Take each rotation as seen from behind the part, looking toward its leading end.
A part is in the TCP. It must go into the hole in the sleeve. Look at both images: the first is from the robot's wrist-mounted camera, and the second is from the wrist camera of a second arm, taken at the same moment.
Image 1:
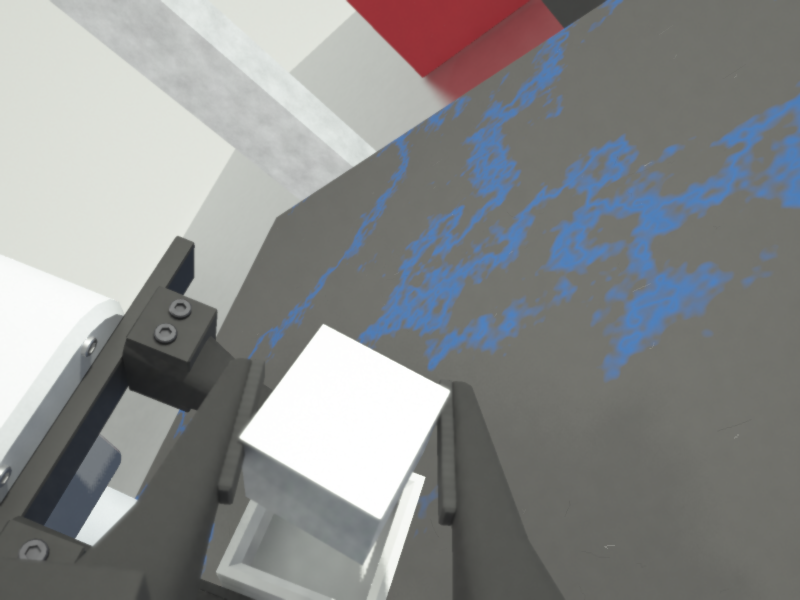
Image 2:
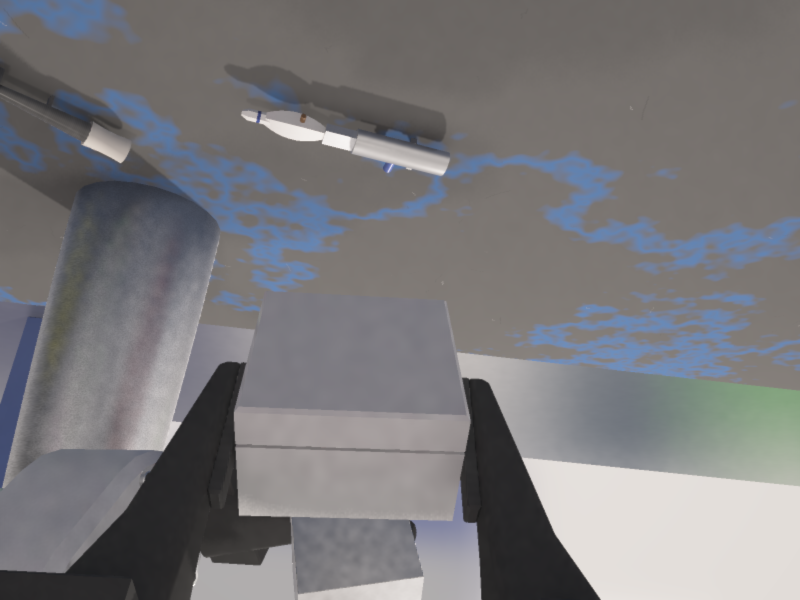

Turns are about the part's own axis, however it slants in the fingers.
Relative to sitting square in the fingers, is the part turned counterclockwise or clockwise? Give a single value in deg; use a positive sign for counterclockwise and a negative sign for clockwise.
-24
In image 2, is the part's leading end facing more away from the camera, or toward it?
toward
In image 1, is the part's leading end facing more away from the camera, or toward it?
away
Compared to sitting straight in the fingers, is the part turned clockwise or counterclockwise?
clockwise
